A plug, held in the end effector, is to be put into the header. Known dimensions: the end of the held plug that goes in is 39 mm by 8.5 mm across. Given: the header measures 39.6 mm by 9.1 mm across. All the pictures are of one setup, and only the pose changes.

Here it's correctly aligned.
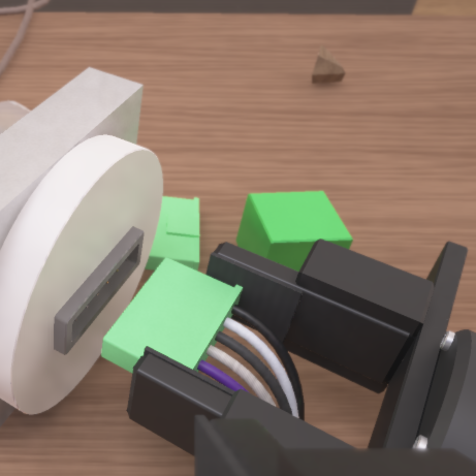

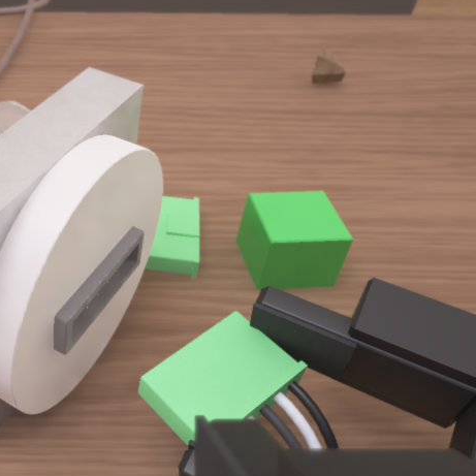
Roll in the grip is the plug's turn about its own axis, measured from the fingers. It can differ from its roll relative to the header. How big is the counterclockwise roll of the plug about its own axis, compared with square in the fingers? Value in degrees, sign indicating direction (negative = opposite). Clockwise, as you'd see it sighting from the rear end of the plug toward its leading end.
-14
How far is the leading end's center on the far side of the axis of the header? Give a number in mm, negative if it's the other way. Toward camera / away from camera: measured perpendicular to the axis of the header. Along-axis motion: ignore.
3.8
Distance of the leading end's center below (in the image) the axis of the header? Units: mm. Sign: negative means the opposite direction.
5.1
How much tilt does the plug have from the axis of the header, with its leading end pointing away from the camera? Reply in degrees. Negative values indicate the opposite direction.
10

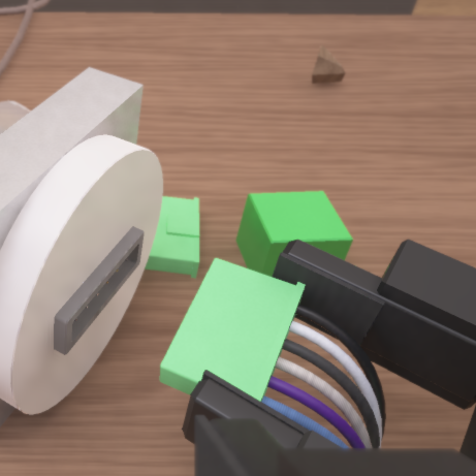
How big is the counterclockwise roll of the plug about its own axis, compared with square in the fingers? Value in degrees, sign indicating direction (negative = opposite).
0
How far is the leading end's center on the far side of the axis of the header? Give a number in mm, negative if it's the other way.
-10.6
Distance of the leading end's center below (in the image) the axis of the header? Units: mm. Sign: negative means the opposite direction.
-3.4
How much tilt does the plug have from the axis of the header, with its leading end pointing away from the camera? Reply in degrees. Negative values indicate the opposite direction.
0

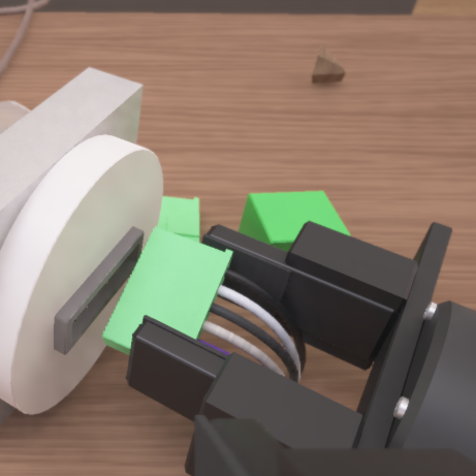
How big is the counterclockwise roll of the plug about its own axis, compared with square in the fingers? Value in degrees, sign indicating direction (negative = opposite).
24
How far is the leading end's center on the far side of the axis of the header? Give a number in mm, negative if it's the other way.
4.1
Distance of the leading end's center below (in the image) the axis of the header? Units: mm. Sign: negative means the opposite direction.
-4.8
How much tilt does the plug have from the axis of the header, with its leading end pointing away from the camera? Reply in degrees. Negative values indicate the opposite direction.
-4

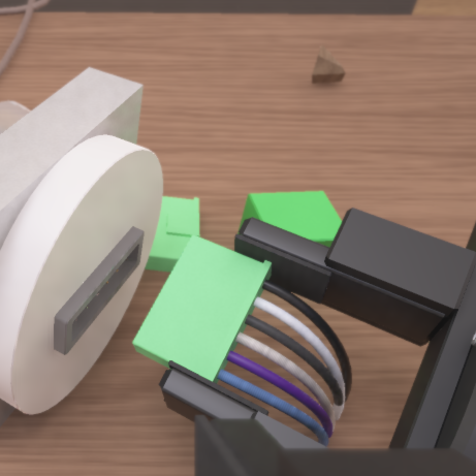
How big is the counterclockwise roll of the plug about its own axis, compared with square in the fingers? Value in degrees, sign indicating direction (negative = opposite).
0
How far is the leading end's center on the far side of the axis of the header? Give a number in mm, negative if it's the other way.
6.4
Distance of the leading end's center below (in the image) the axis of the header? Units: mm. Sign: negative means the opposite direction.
-7.2
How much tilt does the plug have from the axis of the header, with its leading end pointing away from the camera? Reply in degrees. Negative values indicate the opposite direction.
2

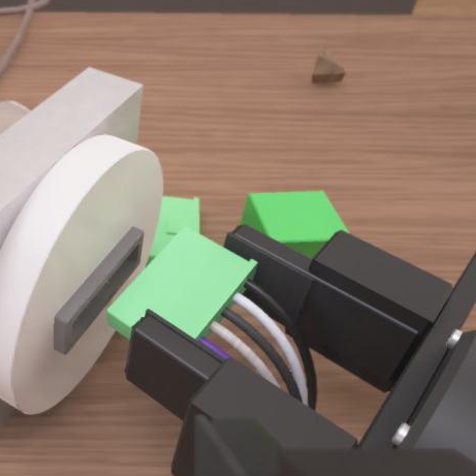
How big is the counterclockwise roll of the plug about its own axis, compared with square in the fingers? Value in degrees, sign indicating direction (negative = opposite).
12
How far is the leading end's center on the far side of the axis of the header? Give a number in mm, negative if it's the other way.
2.9
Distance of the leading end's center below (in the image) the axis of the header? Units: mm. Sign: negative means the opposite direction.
-9.8
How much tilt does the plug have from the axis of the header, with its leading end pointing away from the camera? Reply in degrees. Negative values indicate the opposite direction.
5

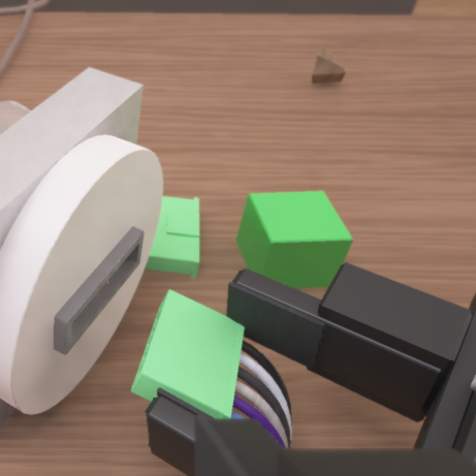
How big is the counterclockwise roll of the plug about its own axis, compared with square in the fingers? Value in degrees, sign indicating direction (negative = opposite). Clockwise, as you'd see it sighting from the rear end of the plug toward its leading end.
-23
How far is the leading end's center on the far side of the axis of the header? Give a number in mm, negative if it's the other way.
-1.8
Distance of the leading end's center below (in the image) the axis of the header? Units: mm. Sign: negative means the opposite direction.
6.3
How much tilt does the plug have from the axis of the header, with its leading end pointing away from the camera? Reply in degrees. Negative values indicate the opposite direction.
-17

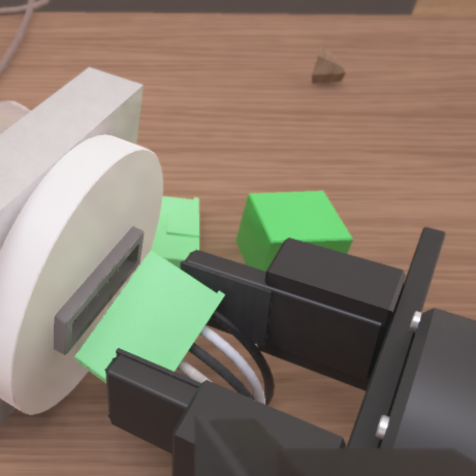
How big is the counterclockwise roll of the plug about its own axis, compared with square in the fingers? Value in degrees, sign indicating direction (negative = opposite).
26
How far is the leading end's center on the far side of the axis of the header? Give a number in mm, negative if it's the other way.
-2.8
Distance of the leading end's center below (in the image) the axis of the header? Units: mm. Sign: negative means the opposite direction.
3.0
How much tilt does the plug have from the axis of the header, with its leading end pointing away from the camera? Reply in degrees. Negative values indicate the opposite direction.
-10
